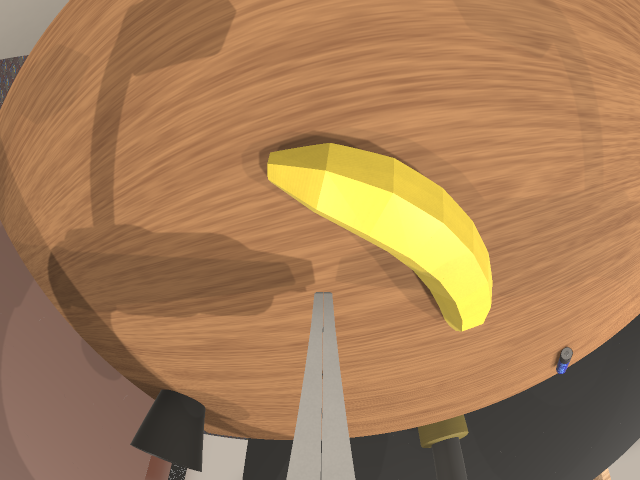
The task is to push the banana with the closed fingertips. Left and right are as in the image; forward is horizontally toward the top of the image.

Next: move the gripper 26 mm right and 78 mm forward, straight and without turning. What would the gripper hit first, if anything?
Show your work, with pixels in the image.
Path of the gripper's tip: [323, 298] to [408, 114]
Height above the table: 15 mm to 15 mm
After 31 mm, a finger hits the banana at [362, 234].
Answer: The banana

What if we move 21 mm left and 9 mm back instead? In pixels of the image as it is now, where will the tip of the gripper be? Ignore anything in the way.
[278, 310]

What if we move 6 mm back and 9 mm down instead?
[323, 294]

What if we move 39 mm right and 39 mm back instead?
[391, 344]

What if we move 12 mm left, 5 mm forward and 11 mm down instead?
[298, 274]
